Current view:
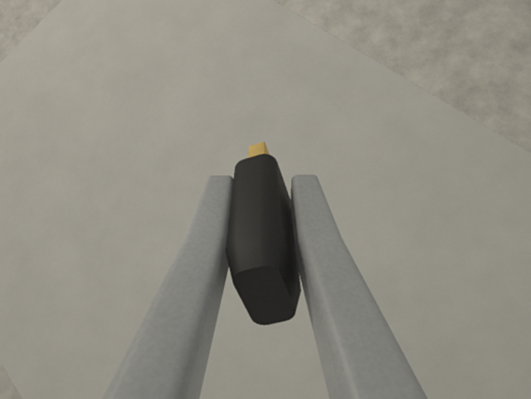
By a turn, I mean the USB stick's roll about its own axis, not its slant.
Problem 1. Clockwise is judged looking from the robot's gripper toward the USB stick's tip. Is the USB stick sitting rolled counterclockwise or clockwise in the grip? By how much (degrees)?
18° counterclockwise

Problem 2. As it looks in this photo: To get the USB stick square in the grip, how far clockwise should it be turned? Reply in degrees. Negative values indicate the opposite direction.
18

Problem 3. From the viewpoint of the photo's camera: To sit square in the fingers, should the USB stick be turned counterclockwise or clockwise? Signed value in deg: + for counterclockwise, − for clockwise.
-18

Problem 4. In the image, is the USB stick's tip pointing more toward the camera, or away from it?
Away

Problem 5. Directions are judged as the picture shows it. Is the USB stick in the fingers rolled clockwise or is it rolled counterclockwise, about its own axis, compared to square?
Counterclockwise
